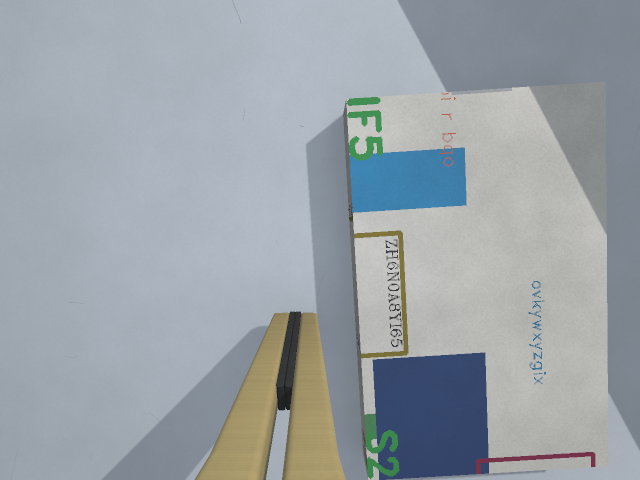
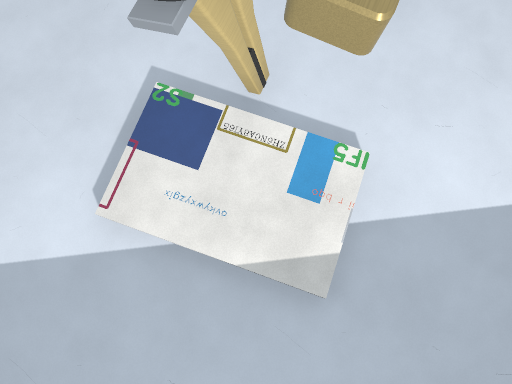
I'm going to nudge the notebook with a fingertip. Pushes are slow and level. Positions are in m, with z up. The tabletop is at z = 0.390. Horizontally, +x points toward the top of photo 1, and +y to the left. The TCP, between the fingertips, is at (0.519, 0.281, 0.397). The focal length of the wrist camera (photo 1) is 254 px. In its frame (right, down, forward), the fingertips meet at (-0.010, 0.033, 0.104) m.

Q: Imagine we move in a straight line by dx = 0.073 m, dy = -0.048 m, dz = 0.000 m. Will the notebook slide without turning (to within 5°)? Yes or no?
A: No

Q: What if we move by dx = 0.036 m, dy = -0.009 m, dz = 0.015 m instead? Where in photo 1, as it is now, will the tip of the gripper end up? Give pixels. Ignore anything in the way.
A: (316, 235)
